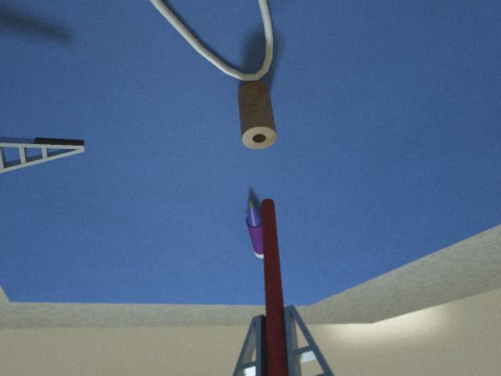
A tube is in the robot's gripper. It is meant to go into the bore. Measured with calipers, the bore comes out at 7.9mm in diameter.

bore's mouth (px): (259, 138)
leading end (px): (267, 203)
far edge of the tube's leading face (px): (268, 208)
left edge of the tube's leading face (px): (261, 204)
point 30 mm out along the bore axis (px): (264, 181)
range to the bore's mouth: 19.1 cm
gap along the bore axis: 38.5 mm
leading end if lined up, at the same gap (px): (266, 195)
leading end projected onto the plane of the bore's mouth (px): (260, 147)
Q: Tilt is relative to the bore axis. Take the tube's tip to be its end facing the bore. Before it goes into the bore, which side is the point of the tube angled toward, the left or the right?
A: It's angled toward the right.
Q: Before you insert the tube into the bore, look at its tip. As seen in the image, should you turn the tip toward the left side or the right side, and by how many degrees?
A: The left side, 2 degrees
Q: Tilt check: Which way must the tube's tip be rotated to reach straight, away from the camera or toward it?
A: The tip must be rotated 21° toward the camera.
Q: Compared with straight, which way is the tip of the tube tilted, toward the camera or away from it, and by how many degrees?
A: Away from the camera, 21°
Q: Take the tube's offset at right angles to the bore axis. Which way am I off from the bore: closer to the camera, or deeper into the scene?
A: Deeper into the scene.
